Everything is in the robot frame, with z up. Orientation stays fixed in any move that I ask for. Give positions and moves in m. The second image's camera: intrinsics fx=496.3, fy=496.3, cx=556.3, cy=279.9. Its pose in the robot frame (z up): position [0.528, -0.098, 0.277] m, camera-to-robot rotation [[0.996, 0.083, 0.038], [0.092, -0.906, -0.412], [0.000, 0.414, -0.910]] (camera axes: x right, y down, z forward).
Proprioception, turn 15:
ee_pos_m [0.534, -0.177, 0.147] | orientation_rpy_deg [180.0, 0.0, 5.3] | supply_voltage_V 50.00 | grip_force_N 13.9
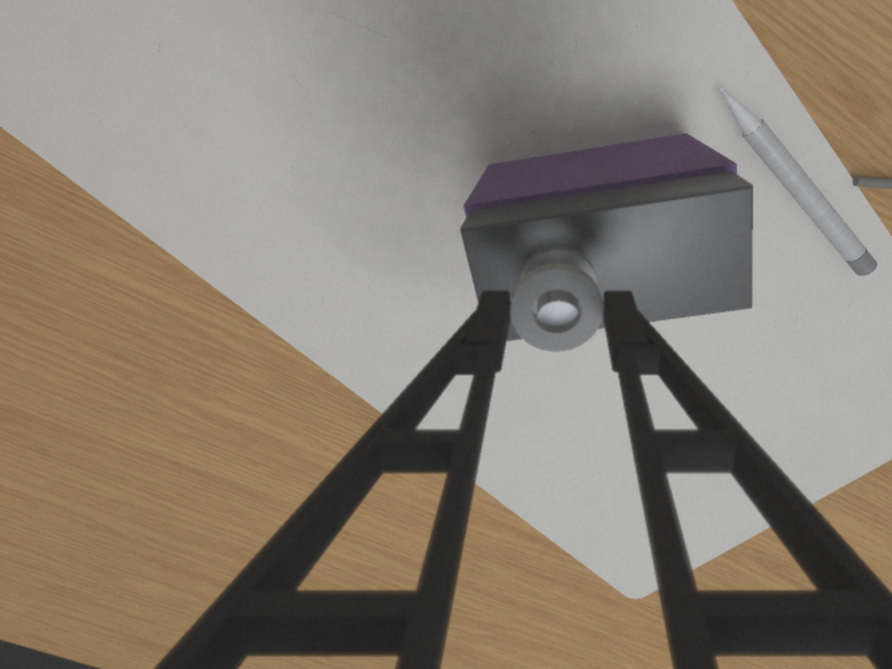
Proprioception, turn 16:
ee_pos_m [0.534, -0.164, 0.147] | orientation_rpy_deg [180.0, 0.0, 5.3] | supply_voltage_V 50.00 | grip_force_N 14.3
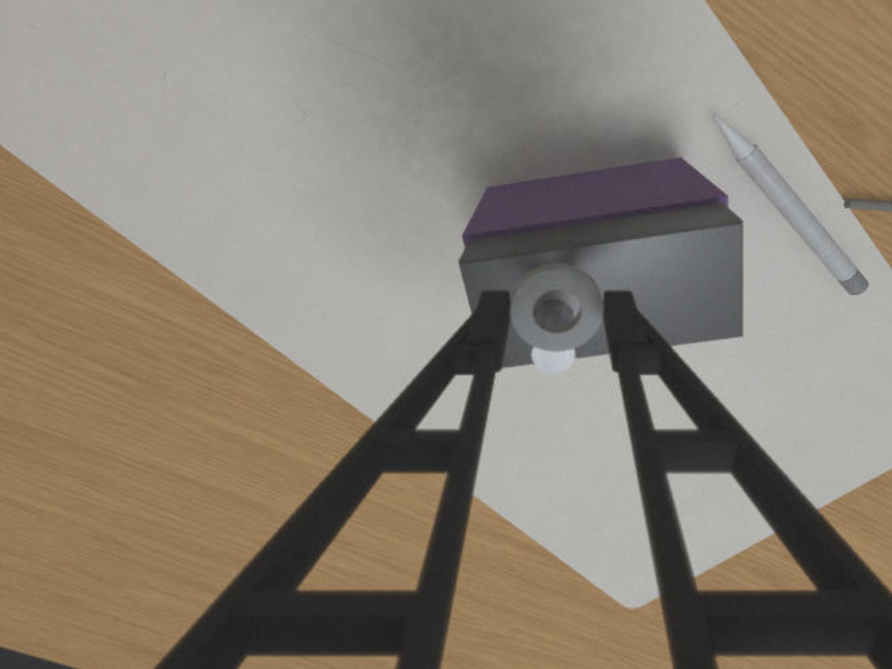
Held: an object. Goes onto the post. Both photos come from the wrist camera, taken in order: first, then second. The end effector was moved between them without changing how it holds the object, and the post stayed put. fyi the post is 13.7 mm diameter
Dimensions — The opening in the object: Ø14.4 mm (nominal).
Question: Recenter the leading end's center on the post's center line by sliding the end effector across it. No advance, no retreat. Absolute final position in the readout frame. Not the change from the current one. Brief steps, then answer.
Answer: Now at [0.534, -0.164, 0.147]
Move by [0.001, -0.018, 0.000]
x: 0.534 + 0.001 = 0.535
y: -0.164 - 0.018 = -0.182
z: 0.147 + 0.000 = 0.147
Final answer: [0.535, -0.182, 0.147]
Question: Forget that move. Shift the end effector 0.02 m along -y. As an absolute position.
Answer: [0.534, -0.184, 0.147]
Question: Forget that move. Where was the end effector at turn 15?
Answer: [0.534, -0.177, 0.147]
